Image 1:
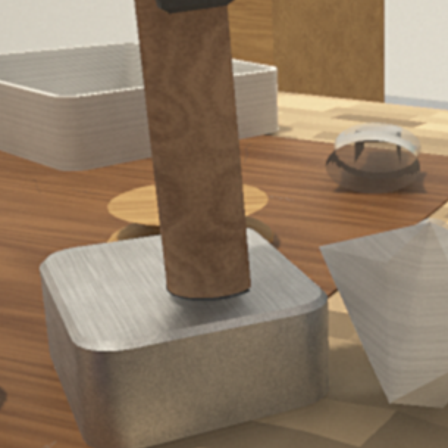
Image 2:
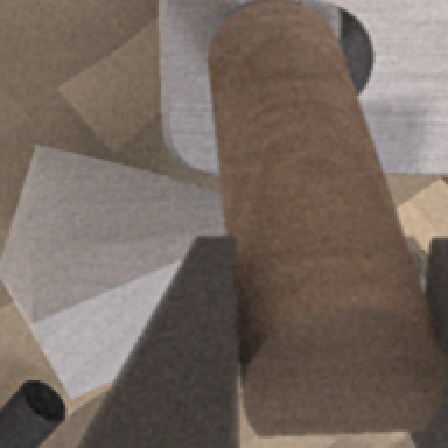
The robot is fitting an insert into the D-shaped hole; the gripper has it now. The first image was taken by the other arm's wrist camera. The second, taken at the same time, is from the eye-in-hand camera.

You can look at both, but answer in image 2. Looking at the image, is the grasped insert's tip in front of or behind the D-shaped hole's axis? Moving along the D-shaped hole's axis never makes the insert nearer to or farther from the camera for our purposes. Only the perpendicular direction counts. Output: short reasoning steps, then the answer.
Image 2: leading end at [274, 62], D-shaped hole at [307, 61]
Image 1: leading end at [214, 280], D-shaped hole at [213, 283]
Let g be the gap along the axis, d the offset away from image 2's camera, and s the offset to the right in image 2
s ≈ -5.6 mm
In image 2 it looks -0.9 mm out along the axis: 0.45 g + 0.89 d + 0.03 s = -0.9
In image 1 it looks 0.6 mm out along the axis: 0.93 g + 0.16 d + 0.33 s = 0.6
Solving: g = 3.0 mm, d = -2.4 mm
So: In front
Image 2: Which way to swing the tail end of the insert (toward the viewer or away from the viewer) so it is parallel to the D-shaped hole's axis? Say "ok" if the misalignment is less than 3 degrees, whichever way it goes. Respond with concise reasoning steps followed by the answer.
Leading end at [274, 62]
50 mm back along its center line: [309, 217]
If it were straight, that would be at [298, 226]
The difference has a component of 7.4 px toward the viewer
At about 6.22 px/mm, that's 7.4 / 6.22 = 1.2 mm
Its tail end leans asin(1.2 / 50) = 1° that way, so its leading end points away from the viewer
So: ok
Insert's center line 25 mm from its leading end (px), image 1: [204, 184]
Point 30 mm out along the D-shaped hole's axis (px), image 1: [206, 170]
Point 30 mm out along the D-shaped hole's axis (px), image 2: [325, 148]
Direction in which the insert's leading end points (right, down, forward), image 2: [-0.05, -0.61, 0.79]
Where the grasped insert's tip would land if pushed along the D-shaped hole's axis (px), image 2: [273, 54]
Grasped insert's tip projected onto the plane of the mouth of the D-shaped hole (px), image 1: [214, 291]
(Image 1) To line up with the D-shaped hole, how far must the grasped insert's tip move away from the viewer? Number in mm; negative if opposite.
+6.0
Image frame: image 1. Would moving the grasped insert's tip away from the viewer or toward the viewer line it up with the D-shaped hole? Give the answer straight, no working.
Away
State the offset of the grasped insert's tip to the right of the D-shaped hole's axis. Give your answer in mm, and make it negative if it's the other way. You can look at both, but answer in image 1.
+0.3
